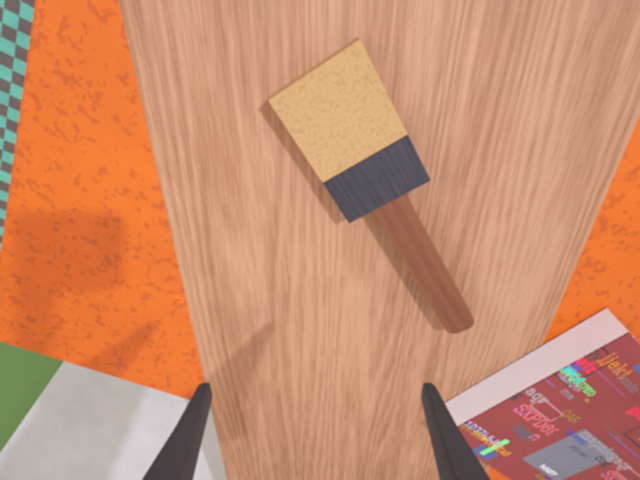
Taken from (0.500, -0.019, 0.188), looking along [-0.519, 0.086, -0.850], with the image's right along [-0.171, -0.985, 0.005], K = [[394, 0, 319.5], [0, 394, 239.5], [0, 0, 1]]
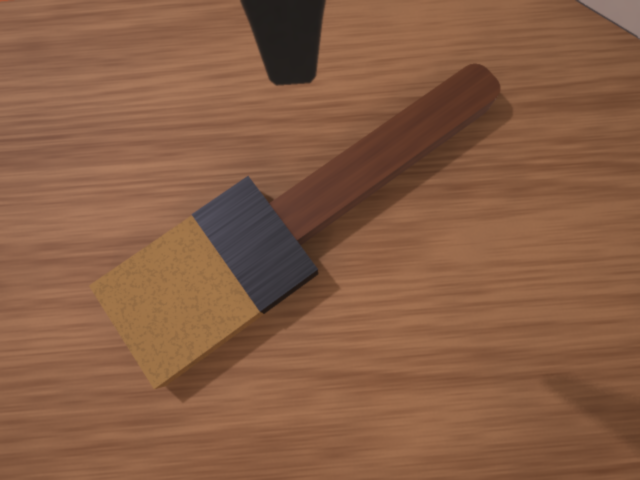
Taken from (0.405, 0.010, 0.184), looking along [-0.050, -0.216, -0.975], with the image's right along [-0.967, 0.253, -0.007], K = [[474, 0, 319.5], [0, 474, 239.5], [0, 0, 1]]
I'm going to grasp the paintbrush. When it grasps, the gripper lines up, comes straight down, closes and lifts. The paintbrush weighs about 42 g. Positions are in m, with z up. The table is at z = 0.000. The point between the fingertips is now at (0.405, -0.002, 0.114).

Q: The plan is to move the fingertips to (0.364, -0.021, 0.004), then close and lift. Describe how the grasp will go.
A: A finger hits the paintbrush on the way in.

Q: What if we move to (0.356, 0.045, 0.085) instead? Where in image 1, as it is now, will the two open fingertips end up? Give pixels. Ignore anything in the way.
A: (157, 417) and (300, 417)
